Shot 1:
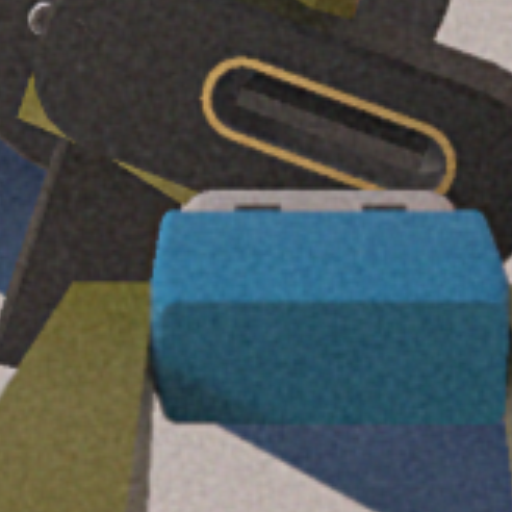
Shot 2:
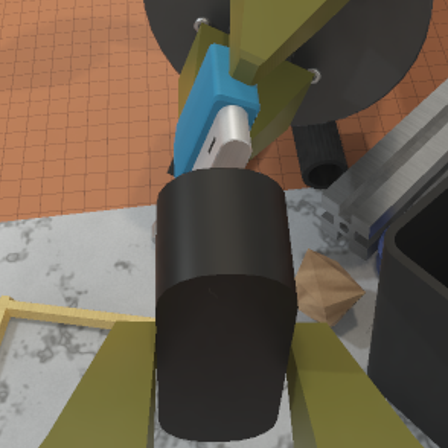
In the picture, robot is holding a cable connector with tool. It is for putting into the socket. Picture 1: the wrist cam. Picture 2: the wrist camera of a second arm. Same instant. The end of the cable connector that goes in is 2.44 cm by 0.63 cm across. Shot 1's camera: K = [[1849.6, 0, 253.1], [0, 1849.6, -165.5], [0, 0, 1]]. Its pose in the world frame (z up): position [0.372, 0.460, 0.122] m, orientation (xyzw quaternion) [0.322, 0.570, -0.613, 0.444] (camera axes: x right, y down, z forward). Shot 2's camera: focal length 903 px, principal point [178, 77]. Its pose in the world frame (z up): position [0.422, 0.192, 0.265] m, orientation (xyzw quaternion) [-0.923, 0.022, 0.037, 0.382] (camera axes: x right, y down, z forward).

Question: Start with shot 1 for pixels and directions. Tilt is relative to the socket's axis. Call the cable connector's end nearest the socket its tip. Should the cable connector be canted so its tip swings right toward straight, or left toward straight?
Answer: Right

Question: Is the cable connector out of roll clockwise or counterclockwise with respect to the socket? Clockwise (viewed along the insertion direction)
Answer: Counterclockwise

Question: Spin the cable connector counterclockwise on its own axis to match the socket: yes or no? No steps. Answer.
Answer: No

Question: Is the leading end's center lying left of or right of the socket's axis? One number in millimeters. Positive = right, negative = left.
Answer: 3

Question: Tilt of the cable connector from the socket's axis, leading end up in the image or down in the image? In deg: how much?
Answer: 3° up

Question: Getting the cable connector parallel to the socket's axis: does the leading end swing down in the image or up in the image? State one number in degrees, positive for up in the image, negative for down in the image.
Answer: -3

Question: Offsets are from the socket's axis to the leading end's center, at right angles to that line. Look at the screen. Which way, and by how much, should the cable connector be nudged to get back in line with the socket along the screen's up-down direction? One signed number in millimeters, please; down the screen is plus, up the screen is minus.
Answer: -4 mm

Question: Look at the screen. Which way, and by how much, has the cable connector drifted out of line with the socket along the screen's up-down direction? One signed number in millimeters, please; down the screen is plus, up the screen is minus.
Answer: +4 mm

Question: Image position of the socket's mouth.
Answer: [327, 131]

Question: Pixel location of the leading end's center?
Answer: [319, 224]

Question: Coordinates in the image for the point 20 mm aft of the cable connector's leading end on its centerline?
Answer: [327, 304]

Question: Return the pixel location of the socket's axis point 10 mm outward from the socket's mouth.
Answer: [312, 152]

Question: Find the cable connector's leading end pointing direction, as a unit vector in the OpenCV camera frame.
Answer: [0.00, -0.10, 1.00]

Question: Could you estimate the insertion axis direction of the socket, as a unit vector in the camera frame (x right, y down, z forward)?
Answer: [0.18, -0.04, 0.98]

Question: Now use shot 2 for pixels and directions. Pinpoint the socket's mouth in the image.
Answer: [210, 279]

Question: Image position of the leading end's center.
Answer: [218, 187]

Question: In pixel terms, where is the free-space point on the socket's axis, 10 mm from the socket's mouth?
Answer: [208, 231]

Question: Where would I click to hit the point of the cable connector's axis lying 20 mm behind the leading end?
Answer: [214, 124]

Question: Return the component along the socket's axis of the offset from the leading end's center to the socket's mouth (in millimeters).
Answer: 23

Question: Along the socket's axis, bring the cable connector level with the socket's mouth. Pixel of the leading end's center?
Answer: [224, 290]

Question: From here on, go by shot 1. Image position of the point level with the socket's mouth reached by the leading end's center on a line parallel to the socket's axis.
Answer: [352, 167]

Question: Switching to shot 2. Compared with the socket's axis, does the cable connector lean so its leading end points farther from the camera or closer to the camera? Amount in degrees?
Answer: 11° closer

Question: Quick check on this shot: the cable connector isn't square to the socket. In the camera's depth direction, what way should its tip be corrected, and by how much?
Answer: Away from the camera, 11°
